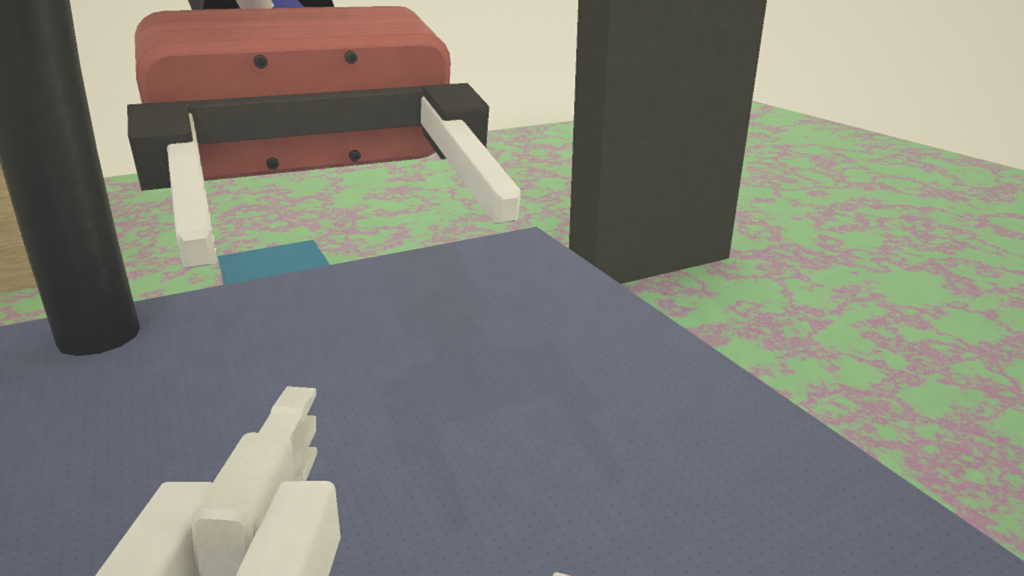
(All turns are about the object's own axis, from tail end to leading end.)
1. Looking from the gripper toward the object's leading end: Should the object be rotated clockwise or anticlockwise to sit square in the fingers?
anticlockwise

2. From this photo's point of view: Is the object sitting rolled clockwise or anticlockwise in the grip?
clockwise

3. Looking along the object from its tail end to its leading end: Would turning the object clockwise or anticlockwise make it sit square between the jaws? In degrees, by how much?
anticlockwise, 5°

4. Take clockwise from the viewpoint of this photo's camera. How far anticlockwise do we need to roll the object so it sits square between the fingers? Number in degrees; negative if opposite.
5
